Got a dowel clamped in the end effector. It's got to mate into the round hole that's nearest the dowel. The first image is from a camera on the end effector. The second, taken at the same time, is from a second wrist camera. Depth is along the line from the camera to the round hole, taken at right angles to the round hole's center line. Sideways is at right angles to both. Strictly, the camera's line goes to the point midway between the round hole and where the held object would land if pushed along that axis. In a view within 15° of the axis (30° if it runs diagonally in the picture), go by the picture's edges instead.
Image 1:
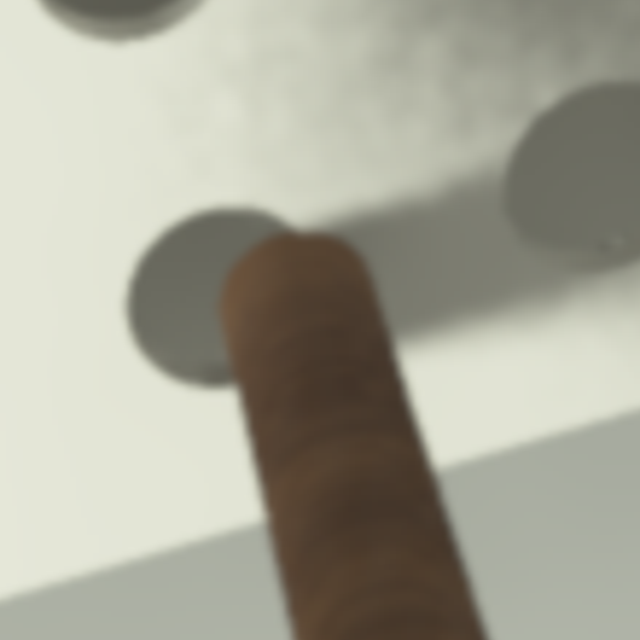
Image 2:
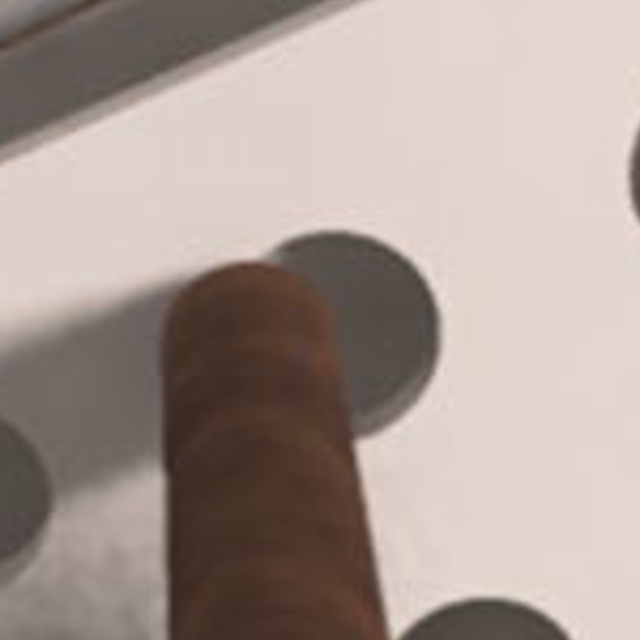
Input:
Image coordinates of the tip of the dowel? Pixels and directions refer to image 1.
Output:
(296, 302)
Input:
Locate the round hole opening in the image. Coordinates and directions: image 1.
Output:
(223, 299)
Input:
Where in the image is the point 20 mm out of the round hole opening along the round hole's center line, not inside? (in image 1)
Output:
(261, 439)
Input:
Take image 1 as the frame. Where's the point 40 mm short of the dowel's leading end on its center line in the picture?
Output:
(380, 609)
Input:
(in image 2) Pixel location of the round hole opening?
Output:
(330, 340)
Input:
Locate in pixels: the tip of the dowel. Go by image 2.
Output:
(248, 346)
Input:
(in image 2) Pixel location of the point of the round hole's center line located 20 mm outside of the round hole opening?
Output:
(348, 475)
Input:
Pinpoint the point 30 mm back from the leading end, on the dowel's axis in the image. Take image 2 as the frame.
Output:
(270, 564)
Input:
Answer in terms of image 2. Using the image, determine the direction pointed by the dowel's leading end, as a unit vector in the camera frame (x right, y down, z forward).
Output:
[-0.02, -0.54, 0.84]
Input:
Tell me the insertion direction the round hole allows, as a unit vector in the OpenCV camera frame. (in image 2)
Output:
[0.00, -0.54, 0.84]
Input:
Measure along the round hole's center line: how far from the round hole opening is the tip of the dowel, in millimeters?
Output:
0.2 mm
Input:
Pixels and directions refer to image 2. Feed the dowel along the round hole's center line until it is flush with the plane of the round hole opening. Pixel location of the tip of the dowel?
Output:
(248, 344)
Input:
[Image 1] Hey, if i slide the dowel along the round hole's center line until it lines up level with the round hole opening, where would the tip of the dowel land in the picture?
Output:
(296, 300)
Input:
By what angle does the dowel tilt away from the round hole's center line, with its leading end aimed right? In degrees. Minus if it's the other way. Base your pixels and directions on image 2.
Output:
-1
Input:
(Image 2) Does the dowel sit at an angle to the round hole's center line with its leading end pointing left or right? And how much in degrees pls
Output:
Left, 1 degree
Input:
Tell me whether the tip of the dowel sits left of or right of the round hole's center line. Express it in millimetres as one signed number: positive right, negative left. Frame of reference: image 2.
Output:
-4.8
